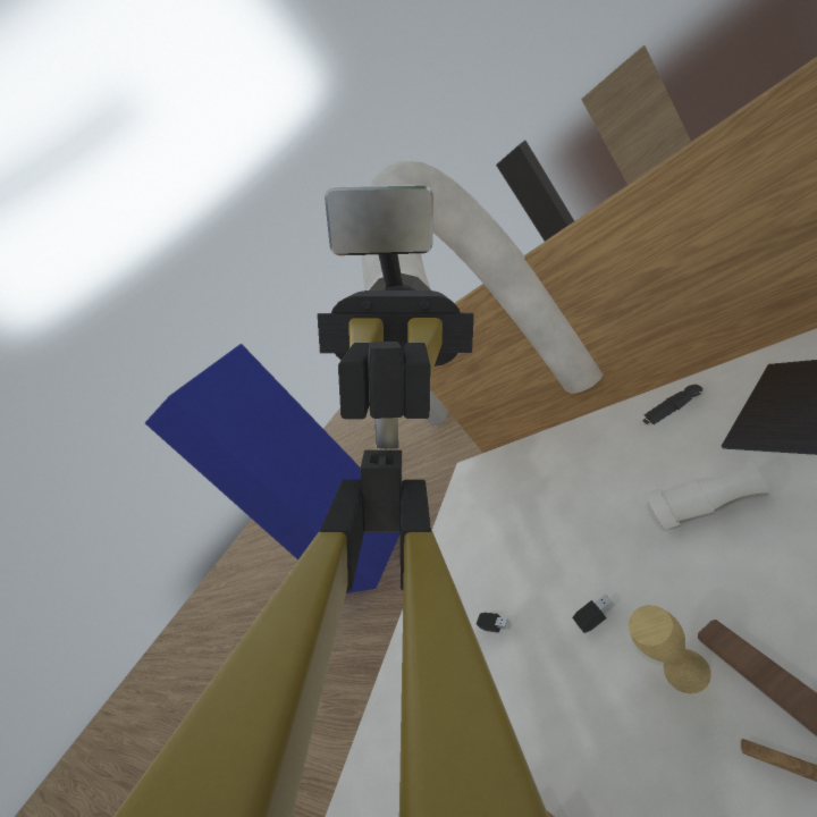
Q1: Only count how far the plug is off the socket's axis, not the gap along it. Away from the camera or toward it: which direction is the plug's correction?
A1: Toward the camera.
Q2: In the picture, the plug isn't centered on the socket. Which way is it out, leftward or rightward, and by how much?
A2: Rightward, 2 mm
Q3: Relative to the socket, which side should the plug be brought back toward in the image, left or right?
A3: Left
